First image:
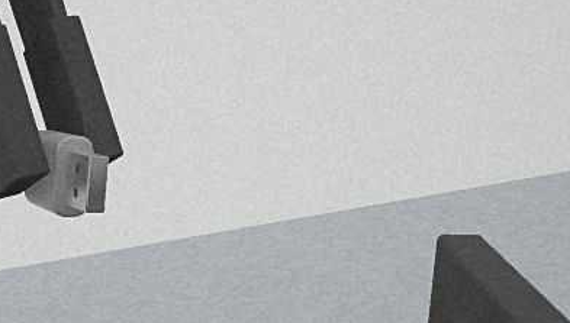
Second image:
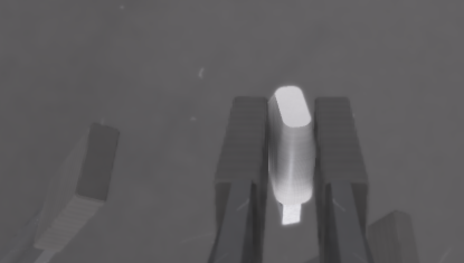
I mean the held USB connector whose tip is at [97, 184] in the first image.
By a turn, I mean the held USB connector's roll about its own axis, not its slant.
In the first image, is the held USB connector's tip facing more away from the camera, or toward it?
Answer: Toward

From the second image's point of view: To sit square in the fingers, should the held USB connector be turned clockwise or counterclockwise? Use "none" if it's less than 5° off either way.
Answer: Clockwise
